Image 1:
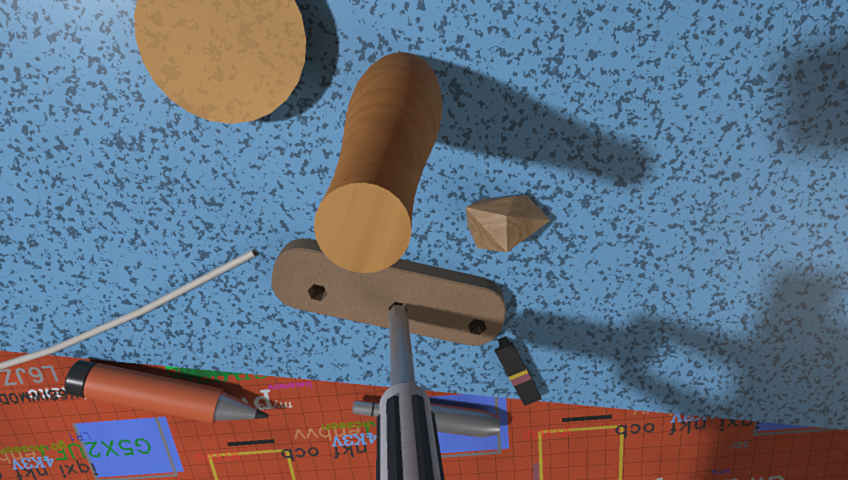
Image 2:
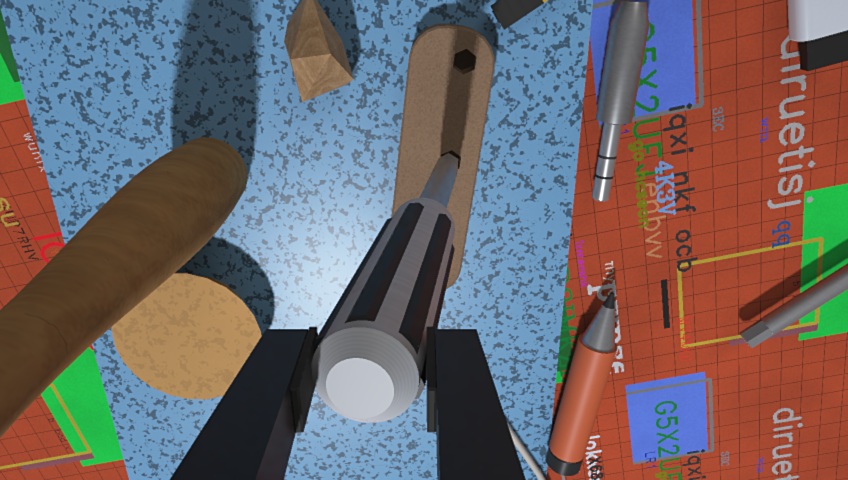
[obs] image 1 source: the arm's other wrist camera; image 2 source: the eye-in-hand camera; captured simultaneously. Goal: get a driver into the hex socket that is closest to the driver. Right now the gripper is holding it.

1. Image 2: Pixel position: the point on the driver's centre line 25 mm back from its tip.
(441, 181)

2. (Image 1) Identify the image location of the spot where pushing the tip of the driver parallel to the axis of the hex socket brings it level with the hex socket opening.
(398, 308)

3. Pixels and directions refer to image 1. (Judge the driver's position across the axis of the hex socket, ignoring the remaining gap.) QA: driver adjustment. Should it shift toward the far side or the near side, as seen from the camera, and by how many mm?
Far side, 0.8 mm

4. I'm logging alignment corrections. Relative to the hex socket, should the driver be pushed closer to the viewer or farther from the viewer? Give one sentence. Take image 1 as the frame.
It should be pushed farther from the viewer.

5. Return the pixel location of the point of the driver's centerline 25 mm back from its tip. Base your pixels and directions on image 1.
(400, 338)

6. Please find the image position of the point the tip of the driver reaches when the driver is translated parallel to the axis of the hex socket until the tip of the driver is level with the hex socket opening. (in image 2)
(448, 161)

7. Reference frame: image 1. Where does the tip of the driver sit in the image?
(398, 312)

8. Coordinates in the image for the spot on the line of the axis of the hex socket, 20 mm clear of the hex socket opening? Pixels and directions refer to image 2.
(452, 179)

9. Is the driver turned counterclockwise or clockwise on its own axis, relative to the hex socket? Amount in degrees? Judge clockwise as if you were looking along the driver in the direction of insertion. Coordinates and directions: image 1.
7° counterclockwise

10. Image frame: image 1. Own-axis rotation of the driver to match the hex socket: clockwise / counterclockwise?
clockwise

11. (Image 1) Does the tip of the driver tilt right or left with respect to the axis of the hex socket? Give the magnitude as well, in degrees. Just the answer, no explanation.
4° left

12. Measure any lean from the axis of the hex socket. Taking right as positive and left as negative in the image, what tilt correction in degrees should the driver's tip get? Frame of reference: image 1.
4°

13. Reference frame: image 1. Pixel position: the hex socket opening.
(398, 310)

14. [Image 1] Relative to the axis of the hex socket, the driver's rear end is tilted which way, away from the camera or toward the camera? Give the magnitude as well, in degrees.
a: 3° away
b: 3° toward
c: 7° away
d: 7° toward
d

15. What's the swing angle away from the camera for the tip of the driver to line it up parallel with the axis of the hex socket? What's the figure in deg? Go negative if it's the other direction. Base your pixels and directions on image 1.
-7

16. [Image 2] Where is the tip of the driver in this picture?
(448, 164)

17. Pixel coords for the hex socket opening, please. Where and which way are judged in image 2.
(450, 161)

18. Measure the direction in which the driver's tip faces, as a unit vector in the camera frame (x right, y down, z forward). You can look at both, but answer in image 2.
[0.12, -0.34, 0.93]

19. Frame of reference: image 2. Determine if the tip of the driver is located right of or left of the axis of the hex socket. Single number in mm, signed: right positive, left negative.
-0.7

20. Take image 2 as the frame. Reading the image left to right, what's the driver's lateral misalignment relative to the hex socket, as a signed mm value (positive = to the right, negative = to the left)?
-0.7 mm
